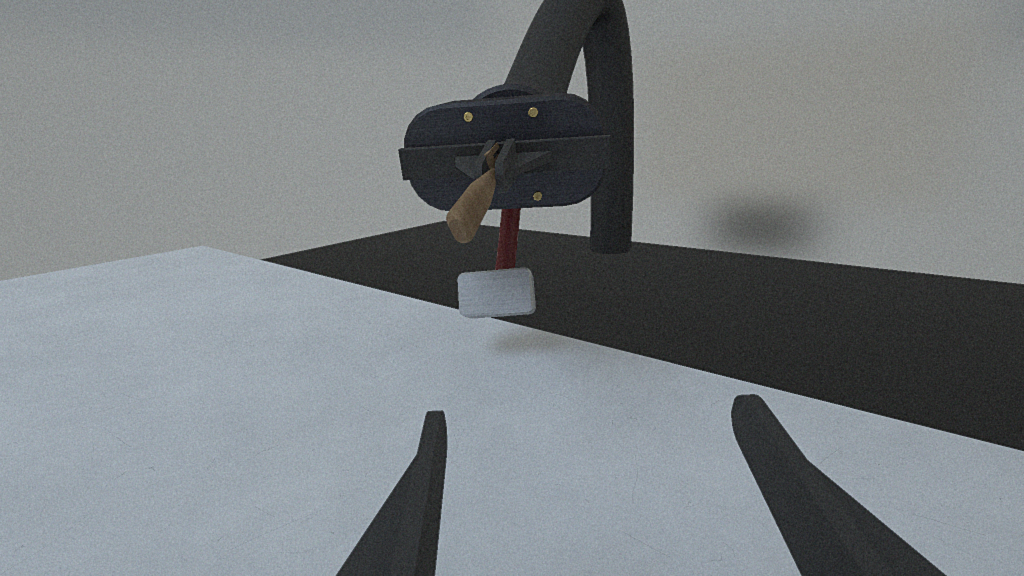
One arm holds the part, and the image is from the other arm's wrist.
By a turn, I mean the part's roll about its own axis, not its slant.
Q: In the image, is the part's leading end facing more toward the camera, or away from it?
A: toward
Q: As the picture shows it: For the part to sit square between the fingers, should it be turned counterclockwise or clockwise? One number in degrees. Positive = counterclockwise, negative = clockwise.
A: -19
